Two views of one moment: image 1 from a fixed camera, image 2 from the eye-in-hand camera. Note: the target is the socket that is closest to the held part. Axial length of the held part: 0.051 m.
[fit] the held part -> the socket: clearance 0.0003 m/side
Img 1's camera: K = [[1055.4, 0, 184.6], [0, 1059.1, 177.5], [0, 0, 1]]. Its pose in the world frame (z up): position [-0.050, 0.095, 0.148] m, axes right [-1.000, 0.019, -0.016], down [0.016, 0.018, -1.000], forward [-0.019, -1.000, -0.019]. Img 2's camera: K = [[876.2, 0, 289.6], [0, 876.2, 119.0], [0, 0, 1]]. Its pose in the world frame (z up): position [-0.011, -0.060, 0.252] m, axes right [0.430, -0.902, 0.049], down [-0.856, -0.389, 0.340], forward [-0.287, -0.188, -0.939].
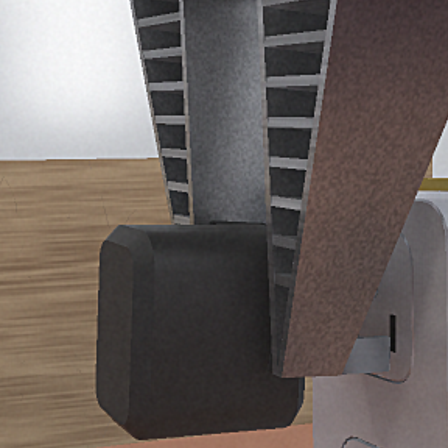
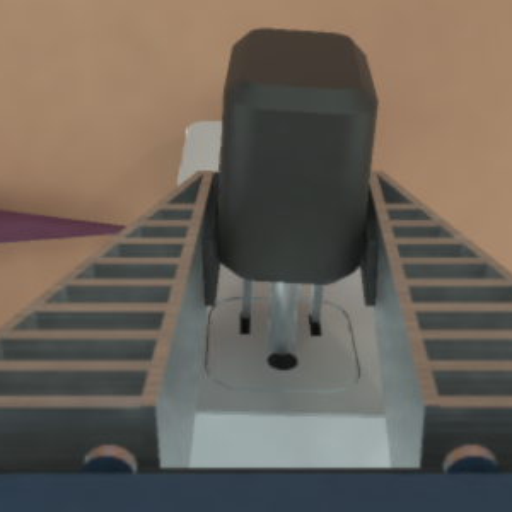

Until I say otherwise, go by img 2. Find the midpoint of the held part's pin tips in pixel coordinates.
(280, 327)
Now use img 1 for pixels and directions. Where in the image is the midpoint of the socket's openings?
(373, 301)
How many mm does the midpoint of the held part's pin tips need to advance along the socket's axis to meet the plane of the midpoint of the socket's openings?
0.5 mm
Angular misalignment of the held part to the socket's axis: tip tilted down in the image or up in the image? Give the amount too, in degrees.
2 degrees down
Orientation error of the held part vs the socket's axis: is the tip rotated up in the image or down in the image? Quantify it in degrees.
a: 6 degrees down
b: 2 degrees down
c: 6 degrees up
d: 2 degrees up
b
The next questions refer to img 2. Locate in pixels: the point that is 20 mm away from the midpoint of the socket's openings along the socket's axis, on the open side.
(288, 239)
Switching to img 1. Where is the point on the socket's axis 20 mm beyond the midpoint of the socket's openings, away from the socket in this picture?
(278, 308)
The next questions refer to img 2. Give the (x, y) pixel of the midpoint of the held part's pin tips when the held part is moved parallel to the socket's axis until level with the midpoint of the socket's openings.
(280, 330)
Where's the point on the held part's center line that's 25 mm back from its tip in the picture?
(290, 203)
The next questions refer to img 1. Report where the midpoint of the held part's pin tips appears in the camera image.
(371, 319)
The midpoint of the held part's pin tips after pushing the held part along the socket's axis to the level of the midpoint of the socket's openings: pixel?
(373, 318)
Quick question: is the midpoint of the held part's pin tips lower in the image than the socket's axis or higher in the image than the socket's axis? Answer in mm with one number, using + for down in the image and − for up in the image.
3.3
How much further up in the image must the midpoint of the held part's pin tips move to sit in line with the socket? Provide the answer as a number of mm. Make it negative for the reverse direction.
3.3
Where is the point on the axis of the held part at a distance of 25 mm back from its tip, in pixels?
(251, 324)
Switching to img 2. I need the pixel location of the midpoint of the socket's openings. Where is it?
(281, 340)
